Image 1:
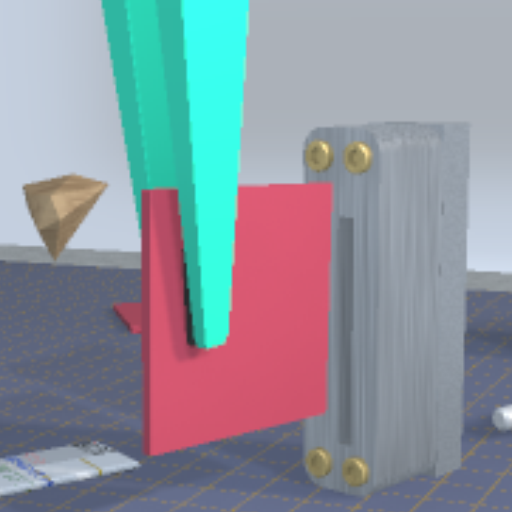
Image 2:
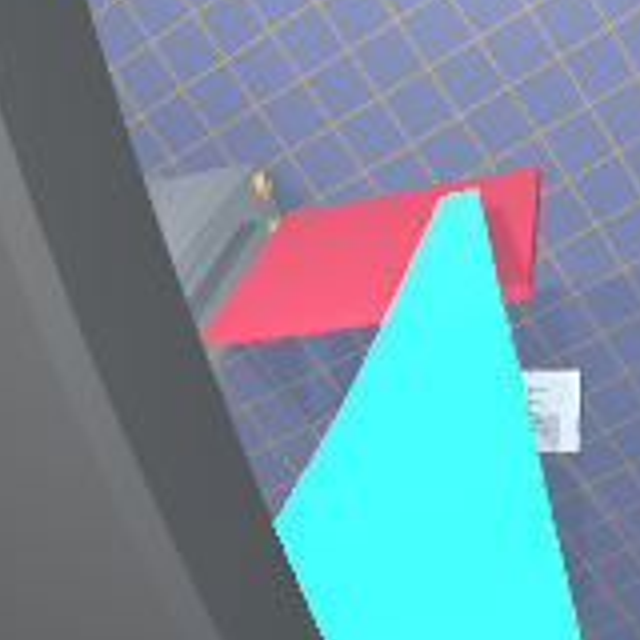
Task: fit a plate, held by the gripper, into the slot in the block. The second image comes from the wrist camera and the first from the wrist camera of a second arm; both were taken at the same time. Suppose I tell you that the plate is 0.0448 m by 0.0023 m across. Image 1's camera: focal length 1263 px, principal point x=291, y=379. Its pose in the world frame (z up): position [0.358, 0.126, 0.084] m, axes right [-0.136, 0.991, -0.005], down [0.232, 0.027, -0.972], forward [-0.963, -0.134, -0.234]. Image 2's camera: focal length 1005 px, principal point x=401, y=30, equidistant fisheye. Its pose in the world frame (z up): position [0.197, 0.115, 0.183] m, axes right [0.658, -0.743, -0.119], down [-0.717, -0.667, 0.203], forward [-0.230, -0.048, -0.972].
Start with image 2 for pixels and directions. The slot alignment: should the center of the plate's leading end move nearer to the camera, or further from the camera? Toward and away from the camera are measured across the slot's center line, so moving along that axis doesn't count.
Further
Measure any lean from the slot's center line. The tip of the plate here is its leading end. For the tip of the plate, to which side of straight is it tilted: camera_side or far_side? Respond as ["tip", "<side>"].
["tip", "far_side"]
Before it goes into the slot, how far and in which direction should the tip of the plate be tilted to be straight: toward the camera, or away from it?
2° toward the camera
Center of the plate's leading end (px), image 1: x=325, y=299
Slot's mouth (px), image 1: x=345, y=333
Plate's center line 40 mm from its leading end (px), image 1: x=174, y=321
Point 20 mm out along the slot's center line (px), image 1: x=278, y=349
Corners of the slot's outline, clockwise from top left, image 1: x=338, y=216, x=353, y=217, x=352, y=446, x=337, y=442
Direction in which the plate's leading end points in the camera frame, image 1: [0.66, -0.14, 0.74]
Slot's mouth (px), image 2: x=225, y=261
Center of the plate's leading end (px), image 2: x=249, y=272
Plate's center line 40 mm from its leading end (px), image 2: x=493, y=230
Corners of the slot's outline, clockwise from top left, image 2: x=256, y=202, x=262, y=220, x=186, y=335, x=178, y=313
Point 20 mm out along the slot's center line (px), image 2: x=336, y=240
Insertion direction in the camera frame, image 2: [-0.96, 0.23, 0.17]
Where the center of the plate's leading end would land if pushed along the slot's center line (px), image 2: x=211, y=278
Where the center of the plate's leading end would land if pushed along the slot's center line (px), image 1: x=347, y=295
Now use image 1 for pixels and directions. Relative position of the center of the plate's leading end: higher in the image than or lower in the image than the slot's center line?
Higher
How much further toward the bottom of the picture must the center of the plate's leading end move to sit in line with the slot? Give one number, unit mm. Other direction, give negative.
7
